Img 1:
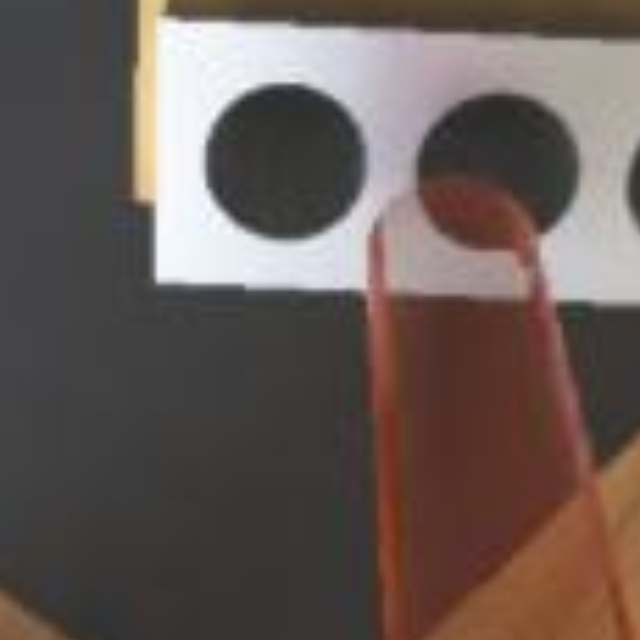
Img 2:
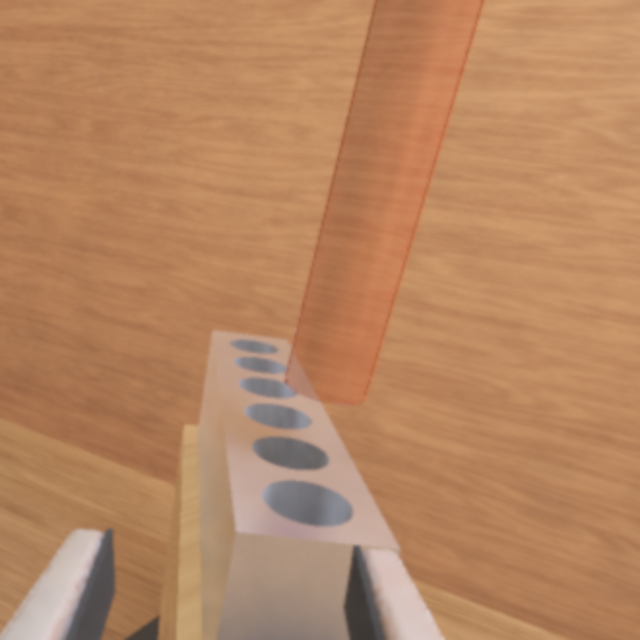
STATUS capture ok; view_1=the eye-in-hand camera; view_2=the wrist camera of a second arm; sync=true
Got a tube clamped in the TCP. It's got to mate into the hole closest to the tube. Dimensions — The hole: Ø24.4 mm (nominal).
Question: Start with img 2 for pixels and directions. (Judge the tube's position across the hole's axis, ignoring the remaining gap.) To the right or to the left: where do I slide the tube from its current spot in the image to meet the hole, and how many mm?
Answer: To the left, 5.7 mm

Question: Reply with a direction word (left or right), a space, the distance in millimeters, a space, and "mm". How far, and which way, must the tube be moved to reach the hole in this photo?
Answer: left 5.7 mm

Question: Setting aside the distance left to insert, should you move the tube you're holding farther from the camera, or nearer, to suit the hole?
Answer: Farther

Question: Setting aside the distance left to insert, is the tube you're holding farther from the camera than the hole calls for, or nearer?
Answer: Nearer

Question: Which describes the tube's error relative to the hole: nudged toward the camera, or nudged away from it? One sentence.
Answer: It's nudged toward the camera.

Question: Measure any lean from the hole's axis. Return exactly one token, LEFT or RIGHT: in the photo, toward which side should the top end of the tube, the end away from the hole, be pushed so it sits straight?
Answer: LEFT

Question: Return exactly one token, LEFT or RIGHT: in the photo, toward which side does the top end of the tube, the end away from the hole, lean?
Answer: RIGHT
